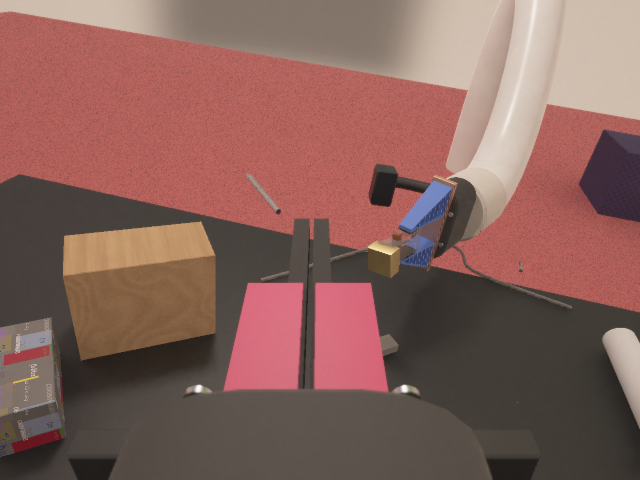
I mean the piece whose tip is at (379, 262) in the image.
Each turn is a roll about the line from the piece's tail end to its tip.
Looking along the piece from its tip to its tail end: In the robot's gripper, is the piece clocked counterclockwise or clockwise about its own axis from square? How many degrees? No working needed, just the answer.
counterclockwise, 9°
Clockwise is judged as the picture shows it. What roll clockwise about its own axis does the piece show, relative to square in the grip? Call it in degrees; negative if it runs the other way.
-9
